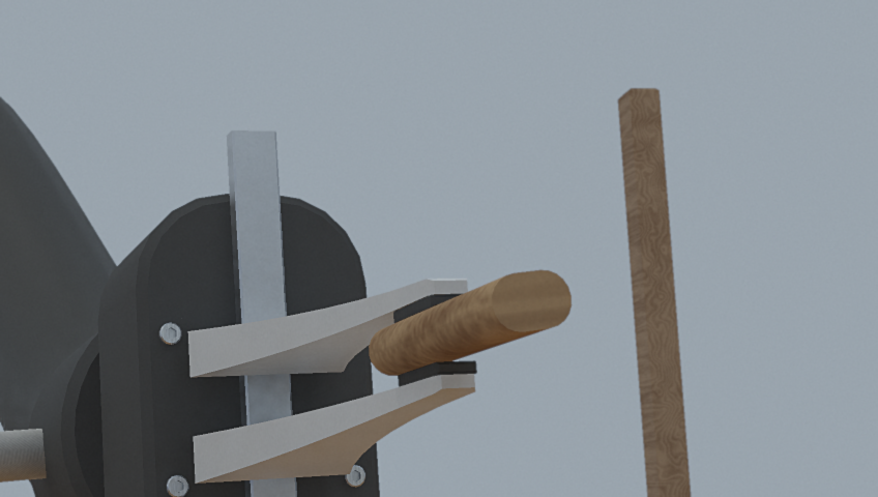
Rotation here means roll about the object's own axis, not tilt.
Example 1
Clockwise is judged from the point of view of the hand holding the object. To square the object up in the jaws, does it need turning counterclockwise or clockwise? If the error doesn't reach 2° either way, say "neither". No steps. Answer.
counterclockwise

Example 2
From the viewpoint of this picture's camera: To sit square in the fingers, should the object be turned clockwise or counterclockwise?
clockwise

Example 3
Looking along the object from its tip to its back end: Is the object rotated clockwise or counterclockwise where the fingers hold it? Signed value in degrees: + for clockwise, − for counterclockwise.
-5

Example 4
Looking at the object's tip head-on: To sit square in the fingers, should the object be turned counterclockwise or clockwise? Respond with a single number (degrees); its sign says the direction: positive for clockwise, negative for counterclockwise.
5
